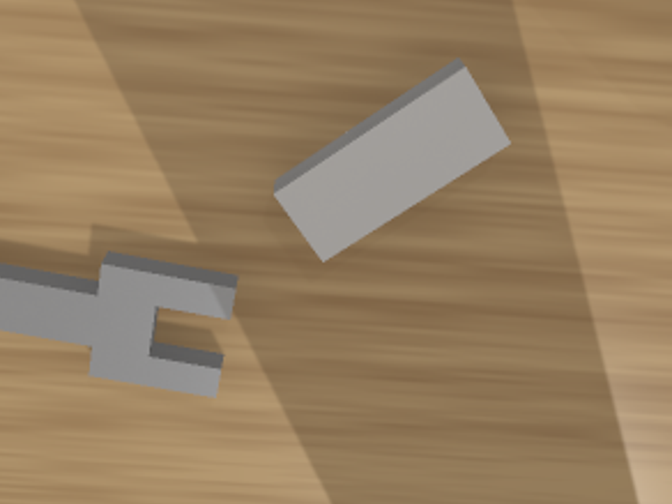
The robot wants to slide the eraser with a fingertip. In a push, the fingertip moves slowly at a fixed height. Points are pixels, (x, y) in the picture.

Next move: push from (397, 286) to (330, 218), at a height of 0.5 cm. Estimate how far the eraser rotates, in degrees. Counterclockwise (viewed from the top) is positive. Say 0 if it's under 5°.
-22
